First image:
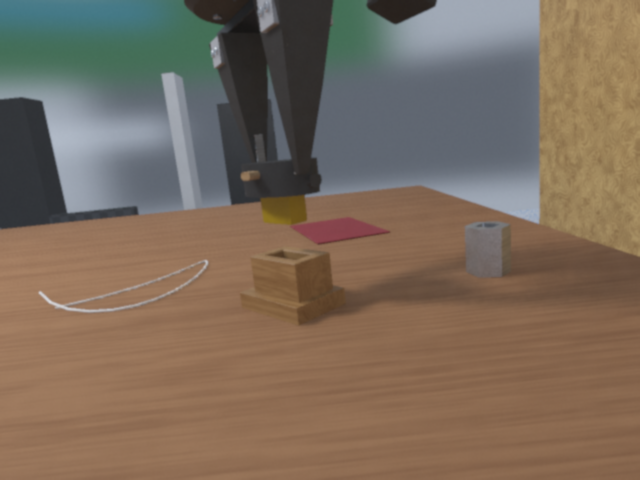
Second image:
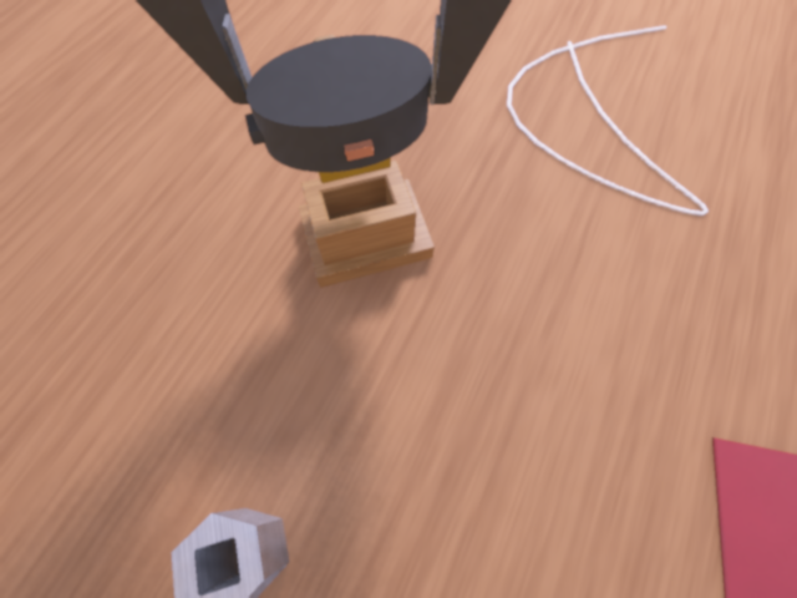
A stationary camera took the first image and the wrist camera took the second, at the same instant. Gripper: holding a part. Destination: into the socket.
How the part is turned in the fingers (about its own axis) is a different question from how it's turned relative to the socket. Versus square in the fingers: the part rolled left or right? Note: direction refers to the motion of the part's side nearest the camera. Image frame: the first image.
Right

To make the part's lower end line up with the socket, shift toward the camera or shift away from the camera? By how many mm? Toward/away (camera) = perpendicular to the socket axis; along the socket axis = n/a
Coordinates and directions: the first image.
0.3 mm away

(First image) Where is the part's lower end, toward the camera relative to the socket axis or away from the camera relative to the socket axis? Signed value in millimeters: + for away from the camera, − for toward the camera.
-0.3
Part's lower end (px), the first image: [285, 222]
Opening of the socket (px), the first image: [289, 254]
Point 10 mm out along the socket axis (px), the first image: [287, 239]
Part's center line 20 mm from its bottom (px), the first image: [281, 190]
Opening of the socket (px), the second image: [357, 197]
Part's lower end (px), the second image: [352, 163]
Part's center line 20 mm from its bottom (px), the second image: [346, 123]
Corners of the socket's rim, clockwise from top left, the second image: [321, 191], [385, 175], [394, 202], [328, 219]
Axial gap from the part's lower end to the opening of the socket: 21.3 mm
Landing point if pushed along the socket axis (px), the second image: [357, 196]
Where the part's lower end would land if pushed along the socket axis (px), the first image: [289, 254]
